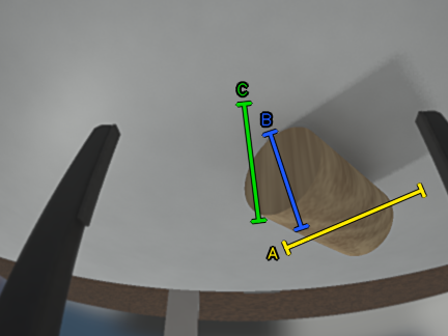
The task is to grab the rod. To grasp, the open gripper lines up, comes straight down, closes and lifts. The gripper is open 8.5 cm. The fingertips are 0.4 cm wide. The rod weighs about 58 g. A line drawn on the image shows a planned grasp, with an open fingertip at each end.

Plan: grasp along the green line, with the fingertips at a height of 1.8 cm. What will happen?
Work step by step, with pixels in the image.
Open fingertips: (244, 103) and (258, 220)
Way in: clear.
The fingers overlap it by 1.8 cm from their tips.
They meet a corner or a slope.
That's too steep for friction to hold.
Answer: It slips out as the fingers close.
